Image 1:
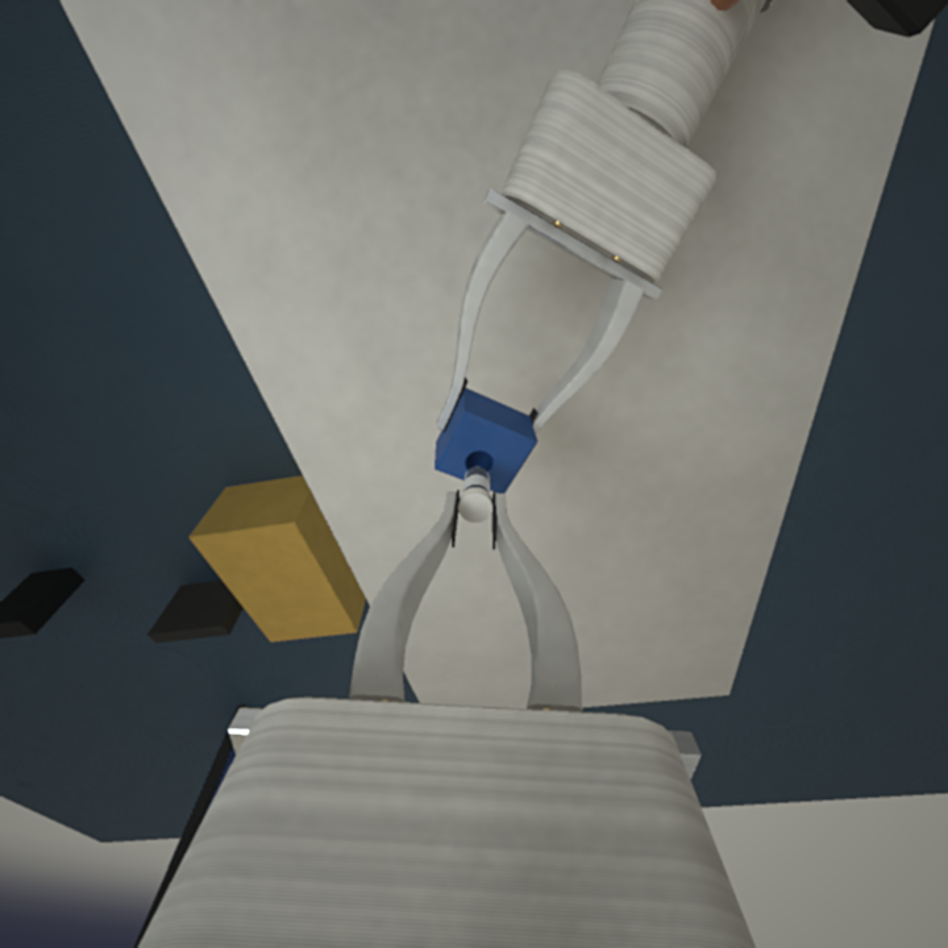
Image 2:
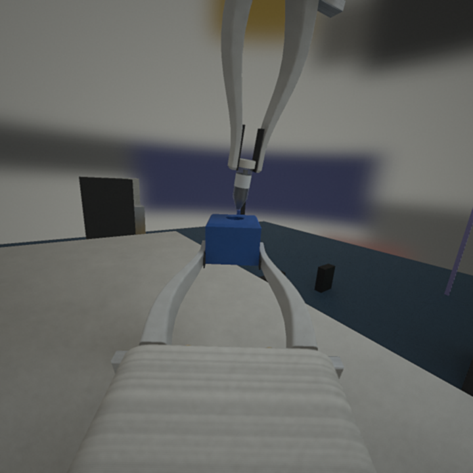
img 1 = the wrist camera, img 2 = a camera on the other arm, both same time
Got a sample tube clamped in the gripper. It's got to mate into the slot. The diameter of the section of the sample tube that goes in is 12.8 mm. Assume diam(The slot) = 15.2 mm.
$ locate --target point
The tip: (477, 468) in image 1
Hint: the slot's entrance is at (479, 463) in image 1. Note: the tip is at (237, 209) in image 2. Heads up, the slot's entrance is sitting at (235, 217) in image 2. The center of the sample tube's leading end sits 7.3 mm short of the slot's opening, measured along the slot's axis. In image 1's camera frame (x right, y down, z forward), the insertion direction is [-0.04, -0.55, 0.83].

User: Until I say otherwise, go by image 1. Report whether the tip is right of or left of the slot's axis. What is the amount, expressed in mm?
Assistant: Left, 1 mm
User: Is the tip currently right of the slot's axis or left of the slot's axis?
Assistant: Left
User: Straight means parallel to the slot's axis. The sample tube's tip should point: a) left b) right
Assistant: a
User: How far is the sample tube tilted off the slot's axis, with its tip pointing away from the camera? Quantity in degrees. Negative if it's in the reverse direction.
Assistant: 8
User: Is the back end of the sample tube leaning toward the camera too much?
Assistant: Yes
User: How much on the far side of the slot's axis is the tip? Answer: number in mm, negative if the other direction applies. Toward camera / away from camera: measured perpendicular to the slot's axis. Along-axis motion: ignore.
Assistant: -1
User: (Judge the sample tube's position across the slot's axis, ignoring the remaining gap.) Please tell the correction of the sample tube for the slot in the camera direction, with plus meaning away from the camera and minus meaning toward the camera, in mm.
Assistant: +1 mm
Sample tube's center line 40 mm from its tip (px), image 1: (475, 506)
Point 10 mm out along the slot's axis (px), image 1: (480, 473)
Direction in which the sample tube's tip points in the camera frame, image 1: [0.03, -0.43, 0.90]
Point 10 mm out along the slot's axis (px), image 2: (235, 206)
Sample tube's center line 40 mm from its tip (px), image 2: (245, 162)
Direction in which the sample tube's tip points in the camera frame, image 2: [-0.16, 0.91, 0.39]
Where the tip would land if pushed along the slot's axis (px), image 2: (237, 217)
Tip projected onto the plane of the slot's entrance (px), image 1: (476, 461)
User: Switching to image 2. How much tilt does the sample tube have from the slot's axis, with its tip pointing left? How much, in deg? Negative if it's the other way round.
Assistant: 7
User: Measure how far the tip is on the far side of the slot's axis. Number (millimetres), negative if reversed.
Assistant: -1
